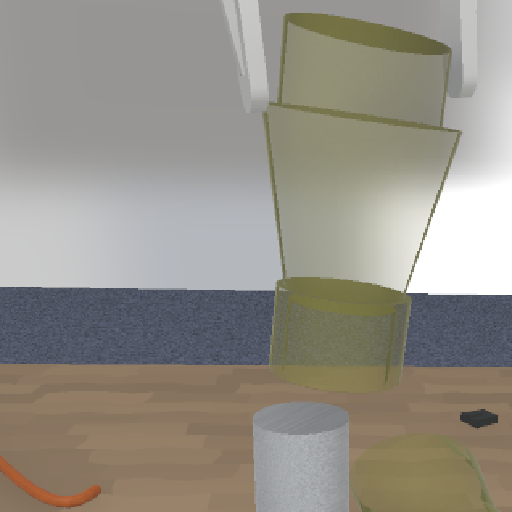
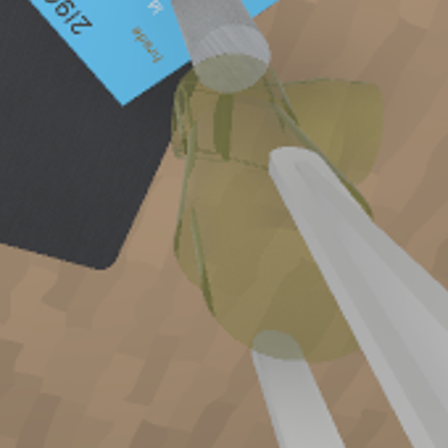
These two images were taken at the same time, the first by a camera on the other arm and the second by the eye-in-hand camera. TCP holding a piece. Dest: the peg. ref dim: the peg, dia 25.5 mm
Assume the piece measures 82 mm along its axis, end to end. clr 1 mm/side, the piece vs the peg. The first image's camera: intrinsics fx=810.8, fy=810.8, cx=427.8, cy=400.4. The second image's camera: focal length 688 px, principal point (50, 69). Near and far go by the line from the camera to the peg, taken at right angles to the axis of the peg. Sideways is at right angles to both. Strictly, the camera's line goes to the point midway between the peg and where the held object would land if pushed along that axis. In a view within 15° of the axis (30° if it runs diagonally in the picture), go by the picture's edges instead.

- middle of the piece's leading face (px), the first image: (335, 373)
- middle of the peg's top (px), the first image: (301, 417)
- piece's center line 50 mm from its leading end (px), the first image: (356, 177)
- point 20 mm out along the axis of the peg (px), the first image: (300, 344)
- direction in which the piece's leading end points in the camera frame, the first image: [-0.14, 0.95, 0.29]
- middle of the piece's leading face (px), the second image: (227, 98)
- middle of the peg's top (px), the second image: (231, 59)
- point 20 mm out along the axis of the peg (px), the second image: (244, 85)
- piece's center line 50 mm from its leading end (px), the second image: (260, 202)
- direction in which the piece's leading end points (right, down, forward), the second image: [0.05, -0.52, 0.85]
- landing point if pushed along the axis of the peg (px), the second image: (220, 81)
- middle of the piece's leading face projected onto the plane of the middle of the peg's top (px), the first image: (335, 417)
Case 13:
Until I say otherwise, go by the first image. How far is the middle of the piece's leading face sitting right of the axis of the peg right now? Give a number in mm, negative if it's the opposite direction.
9.0
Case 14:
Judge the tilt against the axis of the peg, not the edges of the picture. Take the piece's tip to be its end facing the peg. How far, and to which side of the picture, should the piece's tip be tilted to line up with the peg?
6° to the right
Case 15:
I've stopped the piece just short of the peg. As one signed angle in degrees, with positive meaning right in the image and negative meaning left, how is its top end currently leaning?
6°
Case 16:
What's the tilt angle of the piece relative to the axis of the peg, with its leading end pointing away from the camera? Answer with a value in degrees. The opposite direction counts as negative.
-1
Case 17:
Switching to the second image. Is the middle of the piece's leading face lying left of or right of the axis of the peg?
left
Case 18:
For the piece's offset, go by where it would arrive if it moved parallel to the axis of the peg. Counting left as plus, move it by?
-6.3 mm
